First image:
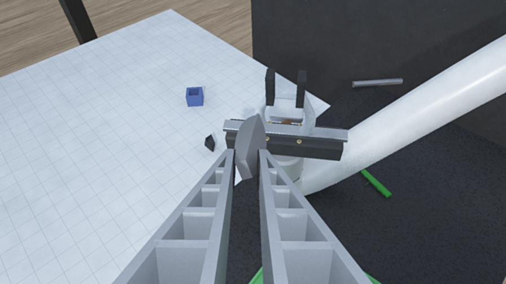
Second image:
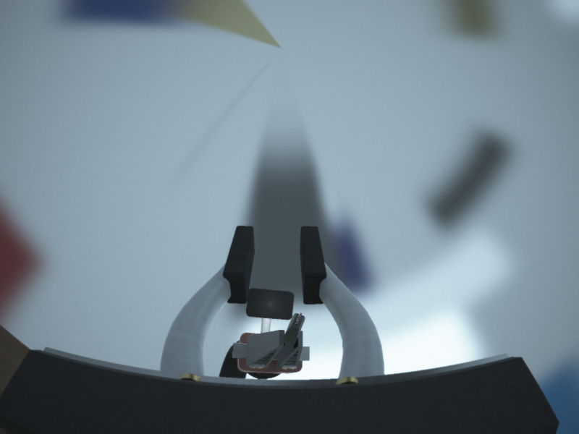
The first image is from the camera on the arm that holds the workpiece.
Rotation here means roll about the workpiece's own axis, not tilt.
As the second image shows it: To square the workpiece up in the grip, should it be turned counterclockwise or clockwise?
Counterclockwise
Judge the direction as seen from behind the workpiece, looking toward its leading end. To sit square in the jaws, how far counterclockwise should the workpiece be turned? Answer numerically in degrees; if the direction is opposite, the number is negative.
-21
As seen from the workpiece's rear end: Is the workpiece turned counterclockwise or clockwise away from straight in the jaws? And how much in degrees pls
21° counterclockwise
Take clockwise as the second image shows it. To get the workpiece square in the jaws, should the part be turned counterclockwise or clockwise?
Counterclockwise
